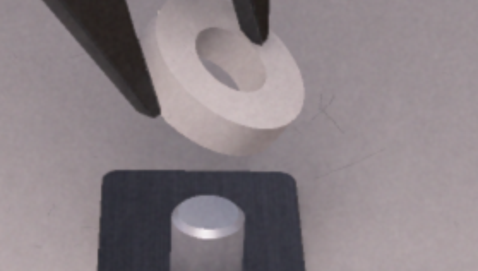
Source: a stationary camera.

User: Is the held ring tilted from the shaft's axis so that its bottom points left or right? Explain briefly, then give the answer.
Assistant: Bottom at (207, 87)
10 mm back along its center line: (224, 67)
If it were straight, that would be at (208, 60)
The difference has a component of 15.8 px right
At about 3.22 px/mm, that's 15.8 / 3.22 = 4.9 mm
Its rear end leans asin(4.9 / 10) = 29° that way, so its bottom points left
So: left

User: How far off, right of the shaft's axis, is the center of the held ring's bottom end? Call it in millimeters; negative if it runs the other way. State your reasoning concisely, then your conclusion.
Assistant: Bottom at (207, 87), shaft at (208, 212)
Gap along the axis ≈ 47.8 mm
Pushed straight on, it lands at (203, 214)
Its miss has a component of 4.6 px left
Scale that way ≈ 3.06 px/mm
Offset = 4.6 / 3.06 = 1.5 mm
So: -1.5

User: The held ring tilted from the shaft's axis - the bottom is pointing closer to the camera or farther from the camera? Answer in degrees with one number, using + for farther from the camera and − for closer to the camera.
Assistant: 13
